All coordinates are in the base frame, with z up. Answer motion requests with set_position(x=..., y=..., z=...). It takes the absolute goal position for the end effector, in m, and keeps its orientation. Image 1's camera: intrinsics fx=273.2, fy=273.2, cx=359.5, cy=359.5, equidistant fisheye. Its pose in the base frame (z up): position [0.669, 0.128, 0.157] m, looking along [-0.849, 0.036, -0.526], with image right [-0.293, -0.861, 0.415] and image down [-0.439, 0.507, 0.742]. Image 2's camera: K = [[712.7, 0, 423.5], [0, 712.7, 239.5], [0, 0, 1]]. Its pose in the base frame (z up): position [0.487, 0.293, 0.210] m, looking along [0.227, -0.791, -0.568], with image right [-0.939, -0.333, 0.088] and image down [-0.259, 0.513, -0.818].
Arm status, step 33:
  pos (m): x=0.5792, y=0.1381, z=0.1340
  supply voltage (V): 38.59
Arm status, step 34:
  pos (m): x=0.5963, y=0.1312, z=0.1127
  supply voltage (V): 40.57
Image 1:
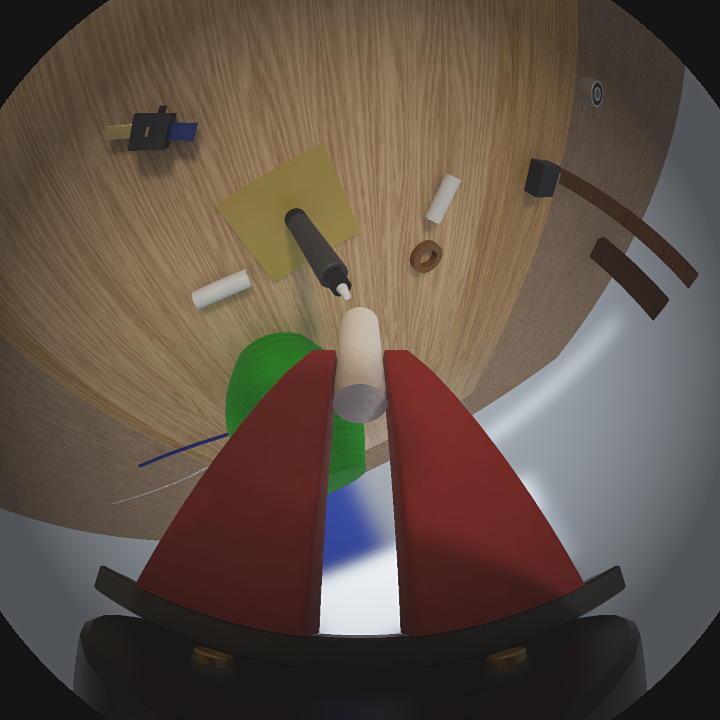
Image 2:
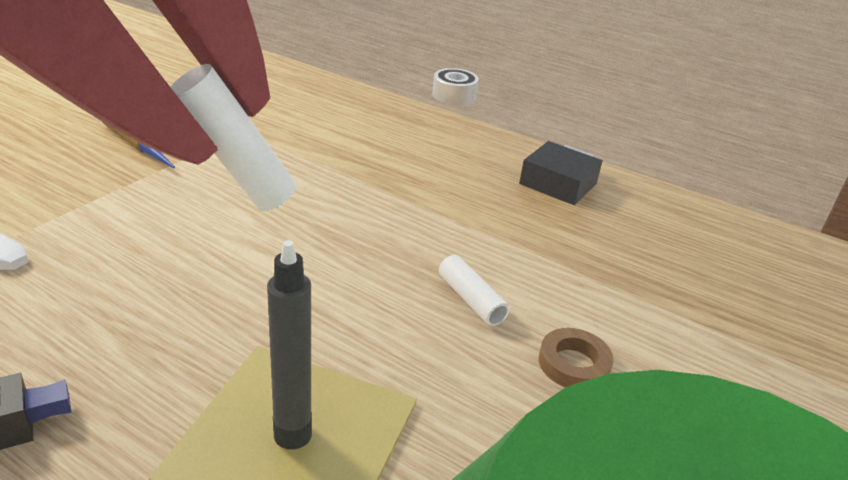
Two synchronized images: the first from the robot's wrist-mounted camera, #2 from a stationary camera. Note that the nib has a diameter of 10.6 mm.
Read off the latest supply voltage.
40.57 V
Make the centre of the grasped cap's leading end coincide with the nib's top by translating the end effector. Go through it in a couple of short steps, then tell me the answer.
Now at x=0.5963, y=0.1312, z=0.1127
Move by x=-0.0026, y=-0.0017, z=-0.0186
x: 0.5963 - 0.0026 = 0.5937
y: 0.1312 - 0.0017 = 0.1295
z: 0.1127 - 0.0186 = 0.0941
Final answer: set_position(x=0.5937, y=0.1295, z=0.0941)
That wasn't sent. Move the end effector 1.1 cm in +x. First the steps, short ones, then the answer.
Now at x=0.5963, y=0.1312, z=0.1127
Move by x=0.0110, y=0.0000, z=0.0000
x: 0.5963 + 0.0110 = 0.6073
y: 0.1312 + 0.0000 = 0.1312
z: 0.1127 + 0.0000 = 0.1127
Final answer: set_position(x=0.6073, y=0.1312, z=0.1127)
